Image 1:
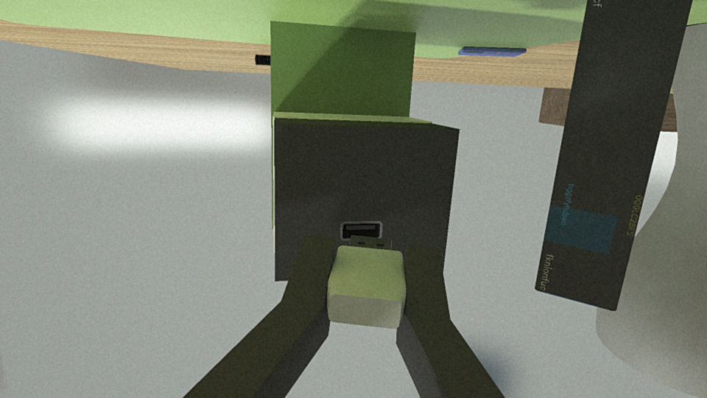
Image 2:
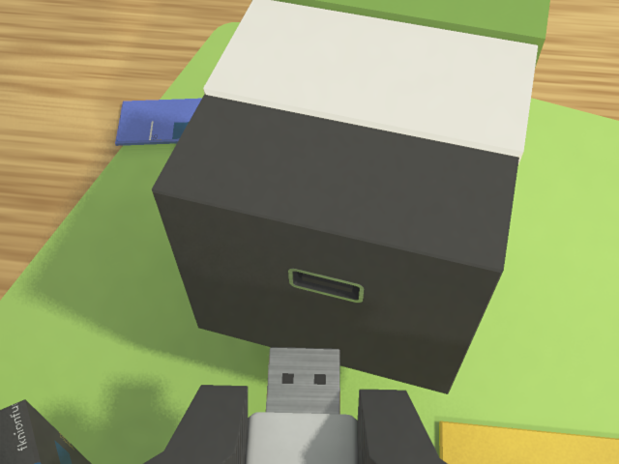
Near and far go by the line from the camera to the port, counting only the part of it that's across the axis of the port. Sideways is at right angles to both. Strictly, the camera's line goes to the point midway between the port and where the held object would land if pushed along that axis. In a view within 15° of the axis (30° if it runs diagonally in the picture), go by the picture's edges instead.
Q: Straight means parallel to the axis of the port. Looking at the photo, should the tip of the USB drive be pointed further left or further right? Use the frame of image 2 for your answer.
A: It should be pointed further right.
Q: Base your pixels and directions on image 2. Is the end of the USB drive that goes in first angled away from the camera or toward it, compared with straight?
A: away
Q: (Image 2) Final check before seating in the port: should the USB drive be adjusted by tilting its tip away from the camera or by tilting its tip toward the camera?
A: It should be adjusted by tilting its tip 3° toward the camera.
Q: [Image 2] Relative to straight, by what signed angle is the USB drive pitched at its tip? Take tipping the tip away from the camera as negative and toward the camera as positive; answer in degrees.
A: -3°
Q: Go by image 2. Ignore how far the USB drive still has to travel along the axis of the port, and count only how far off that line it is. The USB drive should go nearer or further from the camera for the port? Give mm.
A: Nearer, 0.7 mm.
